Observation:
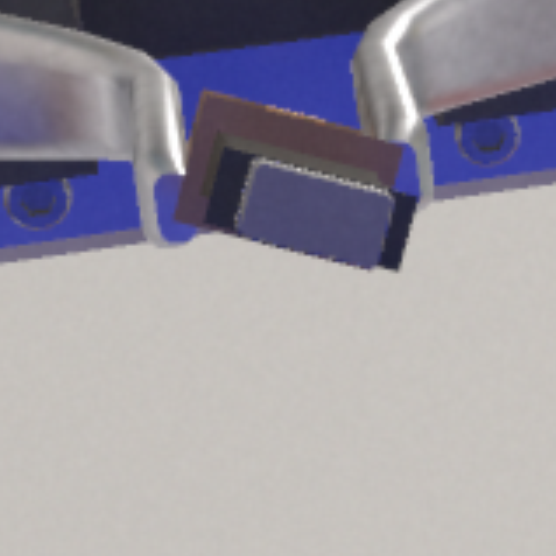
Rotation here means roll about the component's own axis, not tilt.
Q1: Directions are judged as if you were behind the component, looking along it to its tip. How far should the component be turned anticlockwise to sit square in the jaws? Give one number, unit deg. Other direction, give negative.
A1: -23
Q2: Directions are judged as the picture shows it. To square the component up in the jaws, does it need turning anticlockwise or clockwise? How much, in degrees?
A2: anticlockwise, 23°
